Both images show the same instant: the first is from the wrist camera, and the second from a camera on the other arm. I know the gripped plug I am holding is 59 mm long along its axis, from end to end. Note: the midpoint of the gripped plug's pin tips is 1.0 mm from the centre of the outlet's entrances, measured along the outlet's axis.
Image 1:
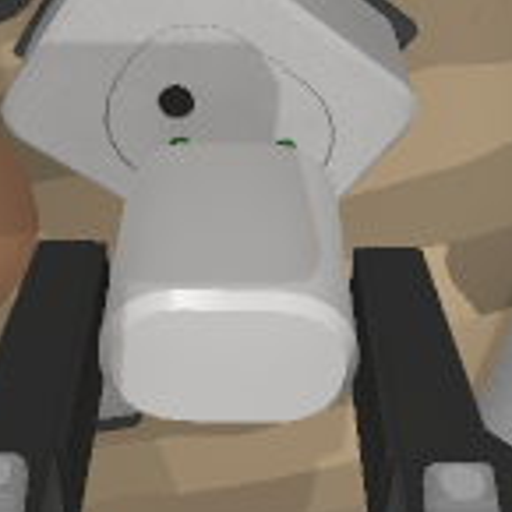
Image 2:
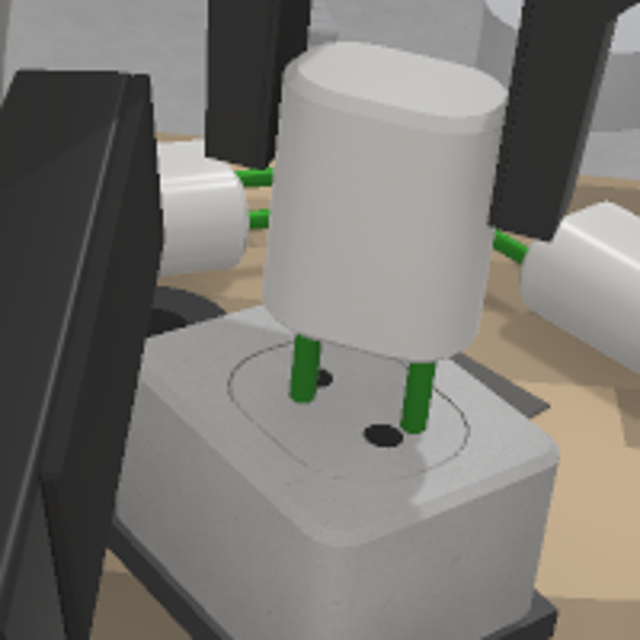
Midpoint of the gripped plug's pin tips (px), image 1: (232, 147)
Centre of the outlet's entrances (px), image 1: (220, 130)
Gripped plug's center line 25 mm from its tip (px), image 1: (231, 223)
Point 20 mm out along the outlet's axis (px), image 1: (217, 189)
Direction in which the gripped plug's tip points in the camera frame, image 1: [0.00, -0.63, 0.78]
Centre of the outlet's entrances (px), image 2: (347, 405)
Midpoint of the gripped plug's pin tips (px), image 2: (357, 413)
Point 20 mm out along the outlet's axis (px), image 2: (361, 301)
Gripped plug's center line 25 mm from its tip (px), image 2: (374, 279)
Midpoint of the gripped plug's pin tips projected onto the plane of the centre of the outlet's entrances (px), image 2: (356, 418)
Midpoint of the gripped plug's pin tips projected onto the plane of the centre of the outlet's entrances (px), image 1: (233, 144)
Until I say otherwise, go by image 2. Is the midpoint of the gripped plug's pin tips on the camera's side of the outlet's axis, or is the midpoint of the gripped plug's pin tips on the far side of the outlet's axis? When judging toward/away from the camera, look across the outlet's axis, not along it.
Camera's side
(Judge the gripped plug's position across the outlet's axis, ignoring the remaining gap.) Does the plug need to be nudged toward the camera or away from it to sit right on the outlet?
Away from it
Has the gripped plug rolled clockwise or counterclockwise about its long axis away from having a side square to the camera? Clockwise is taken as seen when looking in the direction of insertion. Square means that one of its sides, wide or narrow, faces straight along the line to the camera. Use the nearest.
Clockwise
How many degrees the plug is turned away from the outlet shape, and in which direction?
35° counterclockwise
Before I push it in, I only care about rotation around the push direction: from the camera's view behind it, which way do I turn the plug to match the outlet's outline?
Clockwise
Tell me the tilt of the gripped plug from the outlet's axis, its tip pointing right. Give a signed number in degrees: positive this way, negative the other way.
0
